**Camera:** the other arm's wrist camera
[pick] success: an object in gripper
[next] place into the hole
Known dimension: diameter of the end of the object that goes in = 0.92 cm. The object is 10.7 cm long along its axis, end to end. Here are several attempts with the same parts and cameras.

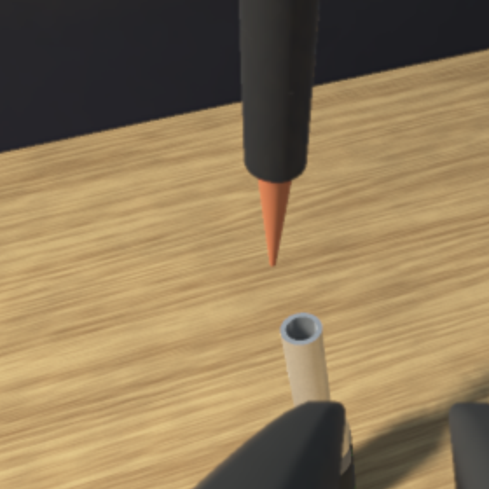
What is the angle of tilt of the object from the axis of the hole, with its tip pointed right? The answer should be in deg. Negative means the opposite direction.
-7
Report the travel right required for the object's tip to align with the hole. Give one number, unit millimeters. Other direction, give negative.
+5.1
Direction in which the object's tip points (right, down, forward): [-0.13, 0.56, 0.82]

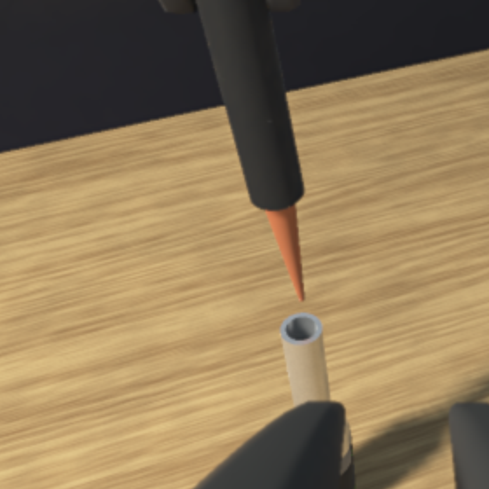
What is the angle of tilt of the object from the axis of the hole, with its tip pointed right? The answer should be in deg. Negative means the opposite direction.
+3
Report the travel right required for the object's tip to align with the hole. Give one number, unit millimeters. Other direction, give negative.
-1.6
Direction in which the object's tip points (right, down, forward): [0.09, 0.70, 0.71]

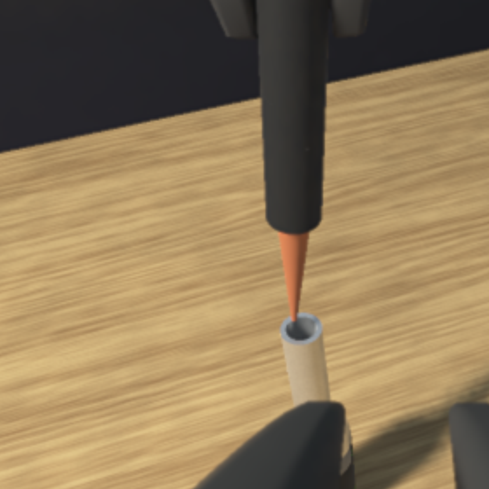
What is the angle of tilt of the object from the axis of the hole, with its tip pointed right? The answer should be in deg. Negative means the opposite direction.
-6
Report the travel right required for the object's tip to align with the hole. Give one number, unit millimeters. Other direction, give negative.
+1.6
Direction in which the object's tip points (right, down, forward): [-0.08, 0.69, 0.72]

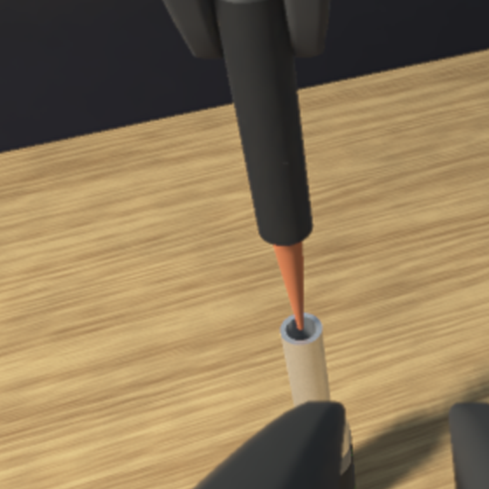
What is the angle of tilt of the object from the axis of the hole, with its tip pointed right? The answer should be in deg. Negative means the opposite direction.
0
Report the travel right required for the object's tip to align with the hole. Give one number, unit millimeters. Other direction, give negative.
0.0
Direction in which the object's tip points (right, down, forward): [0.03, 0.69, 0.72]

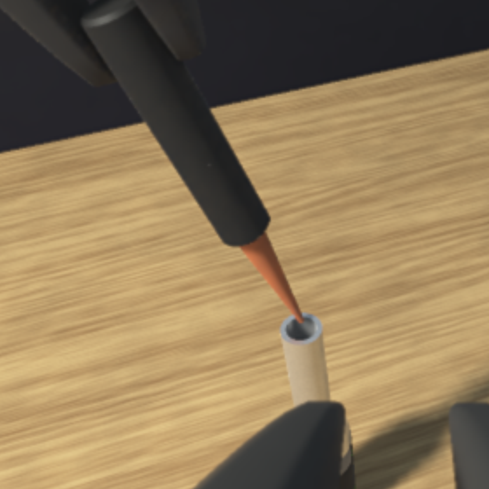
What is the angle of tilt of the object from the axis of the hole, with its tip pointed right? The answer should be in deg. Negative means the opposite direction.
+16
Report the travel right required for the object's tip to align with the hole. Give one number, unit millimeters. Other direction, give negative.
-0.6
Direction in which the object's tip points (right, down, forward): [0.31, 0.65, 0.69]

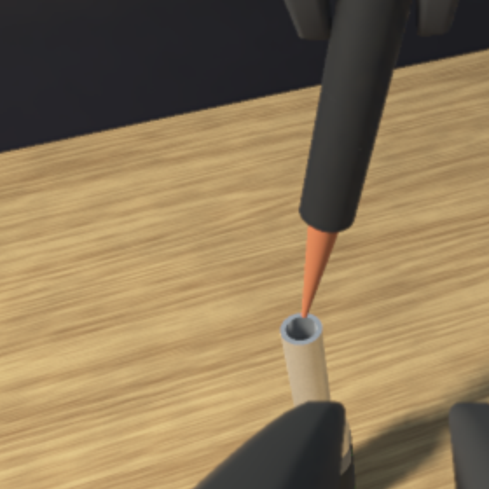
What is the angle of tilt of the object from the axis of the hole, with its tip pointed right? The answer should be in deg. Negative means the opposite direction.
-13
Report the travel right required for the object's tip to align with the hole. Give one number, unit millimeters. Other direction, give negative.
-1.5
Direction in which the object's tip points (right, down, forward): [-0.21, 0.67, 0.71]

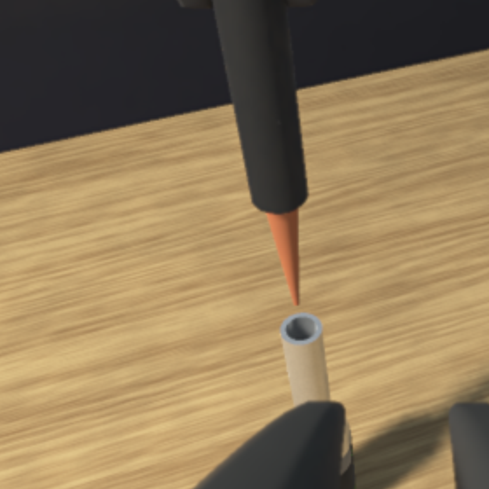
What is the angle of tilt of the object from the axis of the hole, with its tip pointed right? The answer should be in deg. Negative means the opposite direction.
0
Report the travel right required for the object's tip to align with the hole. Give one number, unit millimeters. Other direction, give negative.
+0.2
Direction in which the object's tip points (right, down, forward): [0.03, 0.69, 0.72]

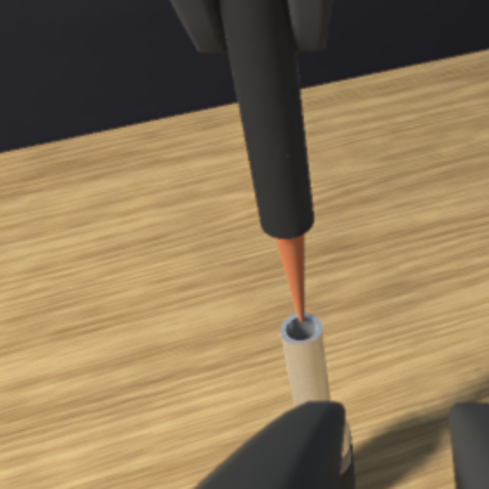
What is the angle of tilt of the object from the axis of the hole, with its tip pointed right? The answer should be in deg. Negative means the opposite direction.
0
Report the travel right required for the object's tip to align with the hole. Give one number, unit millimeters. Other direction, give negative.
-0.7
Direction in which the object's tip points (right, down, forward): [0.03, 0.69, 0.73]
